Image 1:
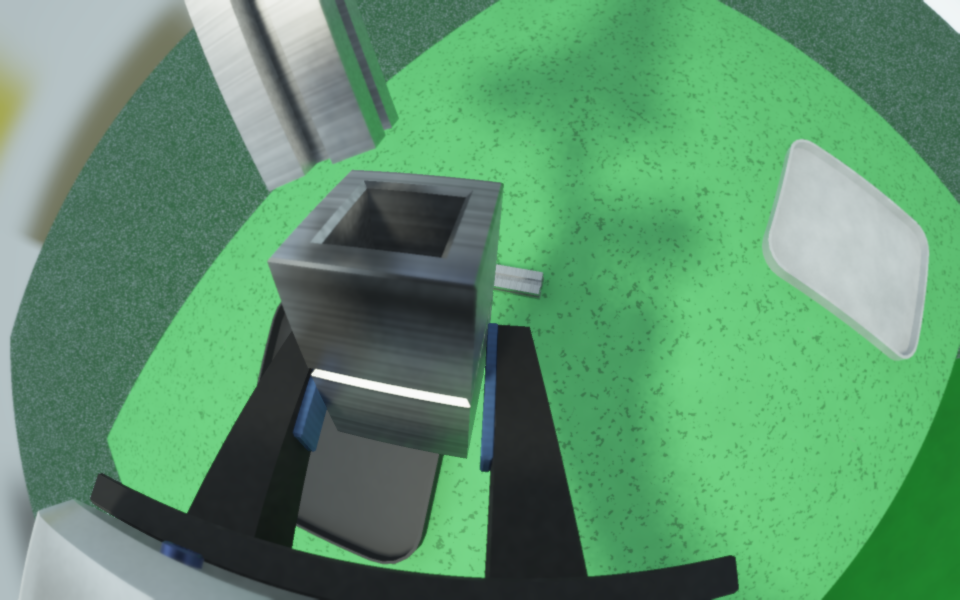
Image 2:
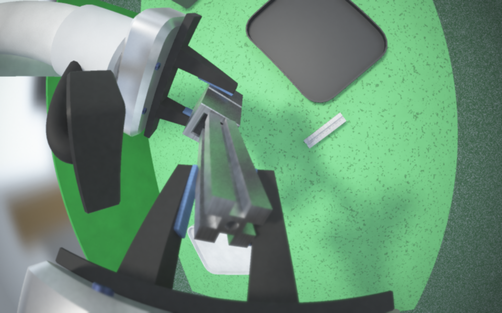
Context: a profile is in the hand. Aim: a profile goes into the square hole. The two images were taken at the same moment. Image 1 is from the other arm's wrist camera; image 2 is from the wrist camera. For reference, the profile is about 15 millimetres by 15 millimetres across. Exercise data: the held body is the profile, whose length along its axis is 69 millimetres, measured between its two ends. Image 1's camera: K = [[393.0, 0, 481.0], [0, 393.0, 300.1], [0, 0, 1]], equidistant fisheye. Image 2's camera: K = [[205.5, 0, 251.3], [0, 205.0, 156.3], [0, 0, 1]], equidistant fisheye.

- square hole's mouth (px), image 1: (397, 212)
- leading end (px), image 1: (337, 150)
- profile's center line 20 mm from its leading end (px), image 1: (281, 15)
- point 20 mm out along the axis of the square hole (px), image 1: (390, 61)
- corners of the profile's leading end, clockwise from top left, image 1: (269, 191), (311, 152), (399, 118), (375, 148)
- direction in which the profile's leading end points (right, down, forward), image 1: [0.27, 0.75, 0.61]
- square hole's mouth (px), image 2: (209, 130)
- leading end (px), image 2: (217, 129)
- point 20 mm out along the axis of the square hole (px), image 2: (203, 152)
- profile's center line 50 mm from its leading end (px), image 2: (224, 181)
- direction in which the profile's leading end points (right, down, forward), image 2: [-0.20, -0.45, 0.87]
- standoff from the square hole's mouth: 8.0 mm
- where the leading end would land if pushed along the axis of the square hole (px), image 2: (219, 121)
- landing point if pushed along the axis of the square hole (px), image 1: (344, 202)
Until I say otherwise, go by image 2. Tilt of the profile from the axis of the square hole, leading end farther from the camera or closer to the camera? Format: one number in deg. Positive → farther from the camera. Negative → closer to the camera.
18
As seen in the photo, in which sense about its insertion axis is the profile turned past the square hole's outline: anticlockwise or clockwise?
anticlockwise
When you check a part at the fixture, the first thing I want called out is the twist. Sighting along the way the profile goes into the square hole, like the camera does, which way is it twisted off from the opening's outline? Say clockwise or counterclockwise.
counterclockwise
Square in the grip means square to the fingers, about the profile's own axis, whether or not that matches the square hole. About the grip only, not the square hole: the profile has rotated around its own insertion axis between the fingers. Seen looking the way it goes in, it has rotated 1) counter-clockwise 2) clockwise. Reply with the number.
2
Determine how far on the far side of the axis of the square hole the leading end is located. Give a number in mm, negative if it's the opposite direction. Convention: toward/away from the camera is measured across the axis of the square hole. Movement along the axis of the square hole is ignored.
-7.7
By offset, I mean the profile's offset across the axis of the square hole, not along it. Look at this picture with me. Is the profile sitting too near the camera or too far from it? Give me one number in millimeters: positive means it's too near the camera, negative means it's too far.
+7.7 mm
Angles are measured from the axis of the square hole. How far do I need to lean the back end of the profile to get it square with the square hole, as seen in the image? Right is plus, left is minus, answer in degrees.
-6°
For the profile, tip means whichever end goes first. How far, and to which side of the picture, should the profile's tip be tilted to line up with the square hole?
6° to the right
